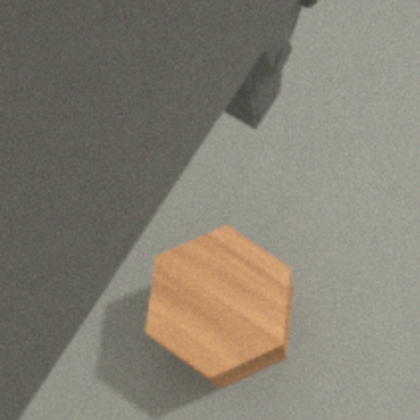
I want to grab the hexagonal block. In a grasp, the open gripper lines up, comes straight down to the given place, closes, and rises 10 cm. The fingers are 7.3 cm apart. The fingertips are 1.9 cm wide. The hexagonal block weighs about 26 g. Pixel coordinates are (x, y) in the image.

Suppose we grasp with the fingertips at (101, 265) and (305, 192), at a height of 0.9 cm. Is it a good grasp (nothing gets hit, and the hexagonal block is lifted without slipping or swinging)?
No
